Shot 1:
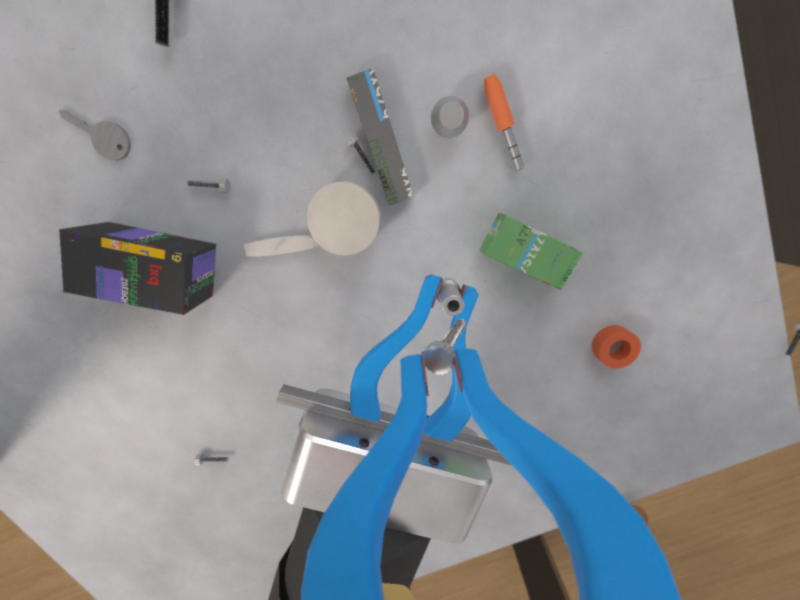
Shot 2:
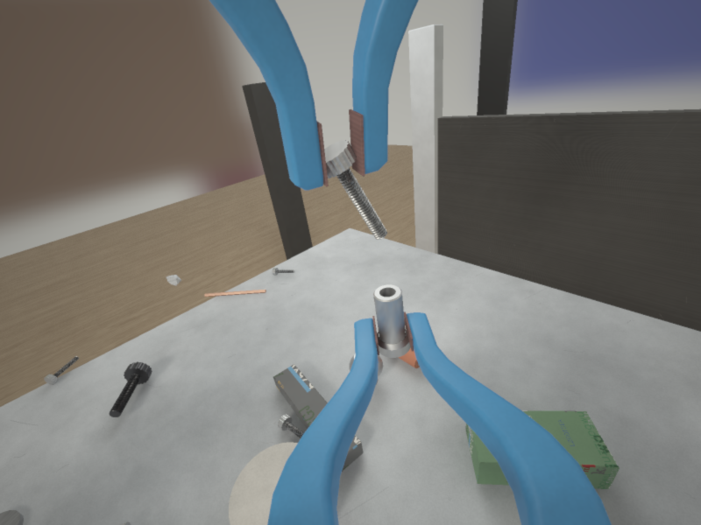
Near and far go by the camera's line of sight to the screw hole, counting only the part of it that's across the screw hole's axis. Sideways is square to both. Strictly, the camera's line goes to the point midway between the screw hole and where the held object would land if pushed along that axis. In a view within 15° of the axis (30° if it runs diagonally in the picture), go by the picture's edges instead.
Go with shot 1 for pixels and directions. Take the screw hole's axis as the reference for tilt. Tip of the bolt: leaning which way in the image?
Right
